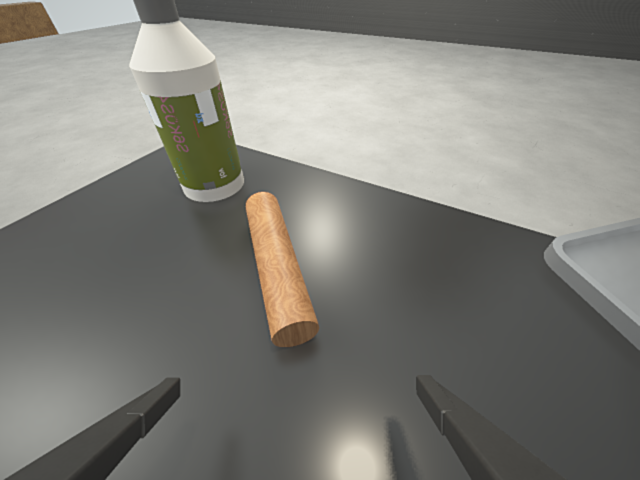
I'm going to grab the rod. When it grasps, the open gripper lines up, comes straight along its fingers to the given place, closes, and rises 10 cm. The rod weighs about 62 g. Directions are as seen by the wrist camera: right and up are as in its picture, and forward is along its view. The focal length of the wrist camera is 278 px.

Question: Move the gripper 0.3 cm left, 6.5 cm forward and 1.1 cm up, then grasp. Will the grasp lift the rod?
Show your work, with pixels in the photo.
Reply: Open fingertips: (225, 319) and (377, 317)
Their height above the table: 1.6 cm
Way in: clear.
The fingers overlap it by 1.9 cm from their tips.
Width at the pads: 3.4 cm
Once gripped, the pads press on it about 10° from head-on.
Weight: about 62 g
Center of mass: (275, 256)
The pads can hold that.
Answer: Yes.

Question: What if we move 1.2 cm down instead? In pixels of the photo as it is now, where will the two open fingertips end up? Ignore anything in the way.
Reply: (181, 415) and (415, 412)

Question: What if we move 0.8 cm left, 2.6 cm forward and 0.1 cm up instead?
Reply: (191, 359) and (383, 357)
